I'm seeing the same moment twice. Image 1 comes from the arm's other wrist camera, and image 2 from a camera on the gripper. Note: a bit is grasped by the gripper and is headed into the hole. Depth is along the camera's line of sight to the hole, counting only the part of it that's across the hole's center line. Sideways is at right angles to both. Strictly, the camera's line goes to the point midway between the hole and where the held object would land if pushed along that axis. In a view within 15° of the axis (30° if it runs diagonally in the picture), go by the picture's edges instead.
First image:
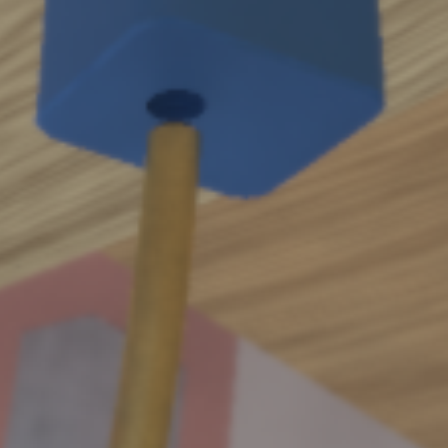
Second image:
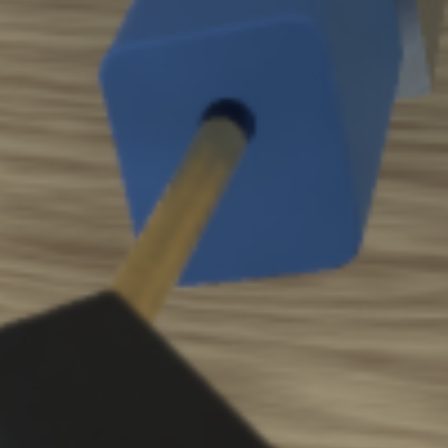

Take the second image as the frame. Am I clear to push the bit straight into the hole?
Not yet. Tilt the bit's back end 4° right and 4° towards the camera, pivoting on its leading end. Then slide it straight in.
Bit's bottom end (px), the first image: [175, 131]
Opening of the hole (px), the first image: [176, 106]
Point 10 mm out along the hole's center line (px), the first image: [171, 208]
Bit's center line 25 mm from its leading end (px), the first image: [143, 413]
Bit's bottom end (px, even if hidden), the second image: [222, 138]
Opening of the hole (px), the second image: [227, 124]
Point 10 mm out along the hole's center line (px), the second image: [205, 183]
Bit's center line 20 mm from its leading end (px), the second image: [151, 269]
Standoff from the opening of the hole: 2.6 mm
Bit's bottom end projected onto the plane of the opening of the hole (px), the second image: [227, 124]
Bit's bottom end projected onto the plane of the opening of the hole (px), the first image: [176, 105]
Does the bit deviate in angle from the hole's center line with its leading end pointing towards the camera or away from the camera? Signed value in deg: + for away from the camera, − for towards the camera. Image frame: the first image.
-5
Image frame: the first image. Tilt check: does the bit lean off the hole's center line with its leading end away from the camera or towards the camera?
Towards
